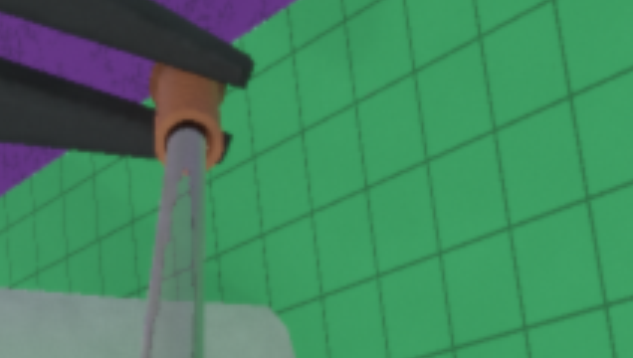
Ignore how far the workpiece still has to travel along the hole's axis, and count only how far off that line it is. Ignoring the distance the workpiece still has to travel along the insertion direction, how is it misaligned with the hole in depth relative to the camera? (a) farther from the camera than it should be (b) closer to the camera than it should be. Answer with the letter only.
b
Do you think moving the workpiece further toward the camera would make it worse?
Yes
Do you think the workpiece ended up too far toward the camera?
Yes
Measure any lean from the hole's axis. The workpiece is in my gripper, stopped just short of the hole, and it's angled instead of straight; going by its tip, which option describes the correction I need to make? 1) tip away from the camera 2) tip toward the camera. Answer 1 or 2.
2
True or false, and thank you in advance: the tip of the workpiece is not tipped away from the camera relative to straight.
False
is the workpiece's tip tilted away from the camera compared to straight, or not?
yes
